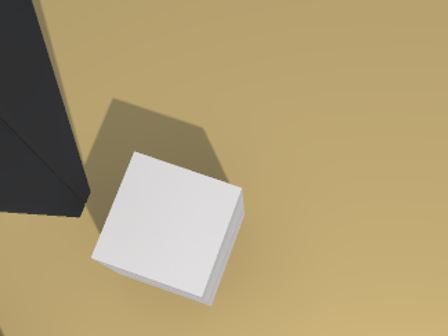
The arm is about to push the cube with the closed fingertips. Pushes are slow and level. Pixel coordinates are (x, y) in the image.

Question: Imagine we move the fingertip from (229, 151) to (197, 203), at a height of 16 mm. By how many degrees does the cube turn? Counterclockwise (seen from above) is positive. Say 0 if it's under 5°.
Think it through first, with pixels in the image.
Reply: In the image, it goes mostly down.
The center of mass is at (175, 234).
The push's line passes through the center of mass.
Pushing down, through the center of mass, slides it with almost no turn.
Answer: 0
